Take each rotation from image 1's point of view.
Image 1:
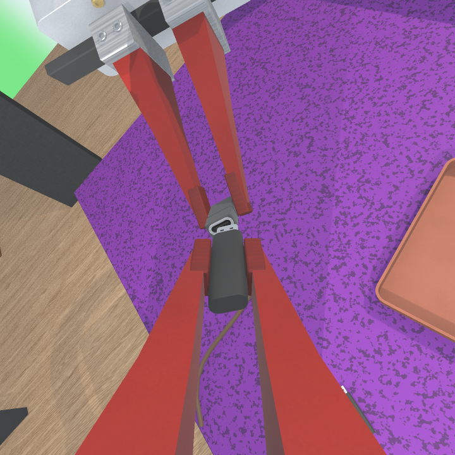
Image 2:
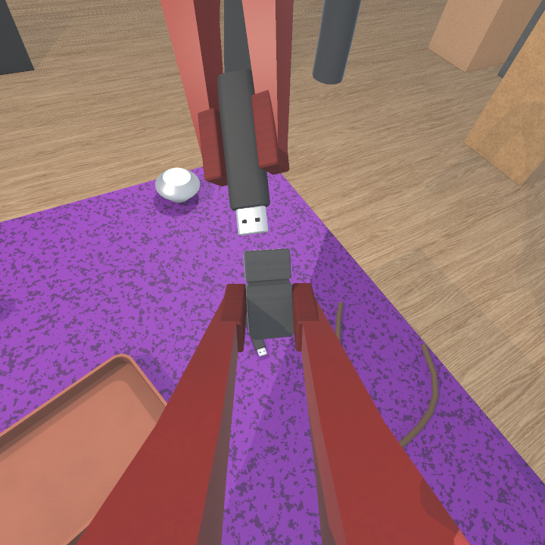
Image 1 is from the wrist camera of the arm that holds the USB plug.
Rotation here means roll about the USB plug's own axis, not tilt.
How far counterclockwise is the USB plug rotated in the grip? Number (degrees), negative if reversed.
14

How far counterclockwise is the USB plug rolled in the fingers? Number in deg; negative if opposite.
14

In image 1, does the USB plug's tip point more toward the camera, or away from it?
away
